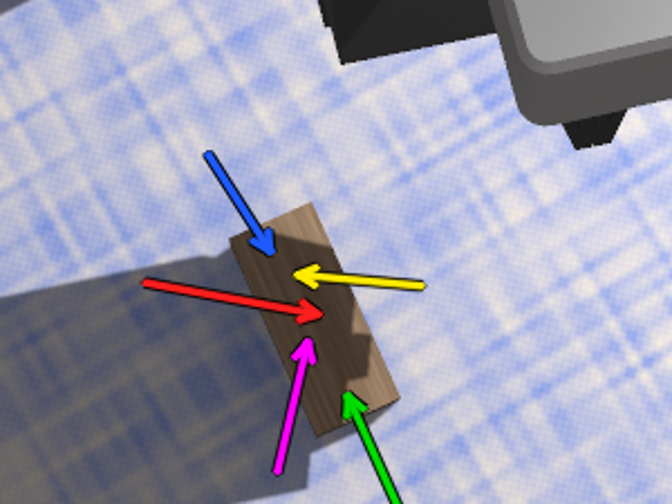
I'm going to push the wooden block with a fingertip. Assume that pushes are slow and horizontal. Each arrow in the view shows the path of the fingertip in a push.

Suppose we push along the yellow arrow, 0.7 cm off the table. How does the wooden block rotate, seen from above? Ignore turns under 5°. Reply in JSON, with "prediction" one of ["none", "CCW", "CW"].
{"prediction": "CCW"}
